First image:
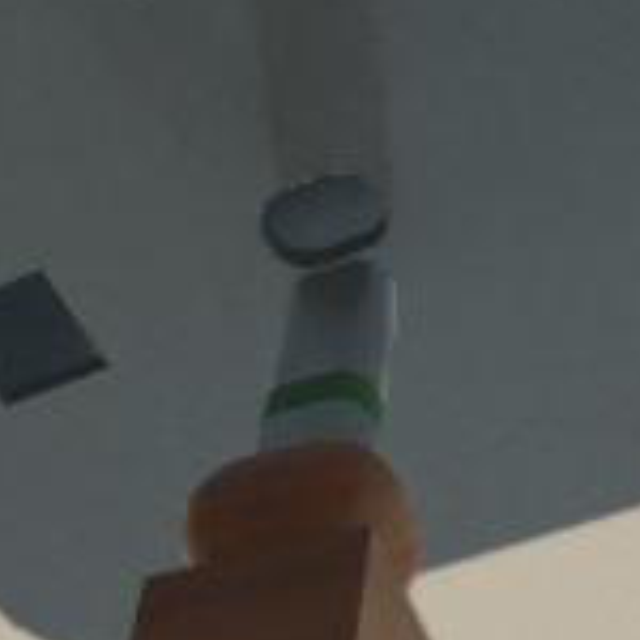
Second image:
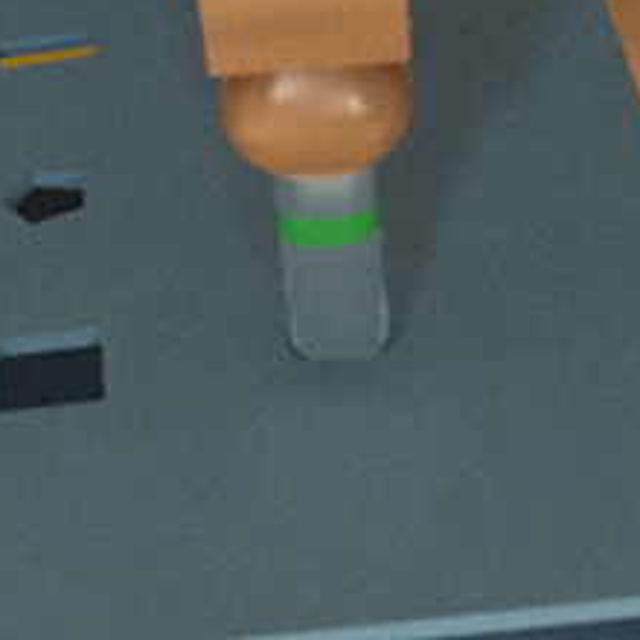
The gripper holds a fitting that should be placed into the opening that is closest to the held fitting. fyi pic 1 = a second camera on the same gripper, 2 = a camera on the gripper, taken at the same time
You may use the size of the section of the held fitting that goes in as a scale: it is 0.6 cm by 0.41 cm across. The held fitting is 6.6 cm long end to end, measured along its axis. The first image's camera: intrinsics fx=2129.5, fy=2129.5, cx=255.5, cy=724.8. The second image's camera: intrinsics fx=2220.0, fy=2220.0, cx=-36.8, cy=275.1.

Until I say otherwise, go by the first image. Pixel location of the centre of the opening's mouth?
[322, 221]
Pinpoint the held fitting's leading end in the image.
[343, 295]
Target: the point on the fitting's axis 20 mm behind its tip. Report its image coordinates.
[300, 545]
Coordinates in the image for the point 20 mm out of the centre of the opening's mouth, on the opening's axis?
[277, 462]
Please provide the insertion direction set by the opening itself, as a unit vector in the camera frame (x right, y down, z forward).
[0.13, -0.73, 0.67]
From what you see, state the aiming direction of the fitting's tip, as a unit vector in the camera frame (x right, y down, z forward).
[0.13, -0.73, 0.67]
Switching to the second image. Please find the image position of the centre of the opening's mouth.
[340, 333]
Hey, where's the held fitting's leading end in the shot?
[340, 339]
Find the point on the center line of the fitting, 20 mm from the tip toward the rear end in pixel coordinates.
[315, 91]
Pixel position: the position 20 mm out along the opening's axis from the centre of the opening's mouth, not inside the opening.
[315, 91]
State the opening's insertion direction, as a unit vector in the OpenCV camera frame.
[0.18, 0.75, 0.63]
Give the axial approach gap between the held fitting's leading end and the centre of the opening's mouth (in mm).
2.4 mm
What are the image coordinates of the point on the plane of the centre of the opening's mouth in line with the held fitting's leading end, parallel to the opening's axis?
[343, 366]
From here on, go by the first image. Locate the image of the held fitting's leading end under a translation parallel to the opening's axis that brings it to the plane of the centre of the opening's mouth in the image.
[347, 269]
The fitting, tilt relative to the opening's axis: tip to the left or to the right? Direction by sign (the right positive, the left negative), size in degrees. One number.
0
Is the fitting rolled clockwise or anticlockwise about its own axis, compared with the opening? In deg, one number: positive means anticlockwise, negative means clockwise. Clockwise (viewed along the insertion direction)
-6
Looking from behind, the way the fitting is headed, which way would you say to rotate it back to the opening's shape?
Counterclockwise.
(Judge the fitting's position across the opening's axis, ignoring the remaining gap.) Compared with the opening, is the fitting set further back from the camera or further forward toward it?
Further back
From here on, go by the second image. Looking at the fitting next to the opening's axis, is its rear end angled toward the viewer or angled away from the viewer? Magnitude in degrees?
0°
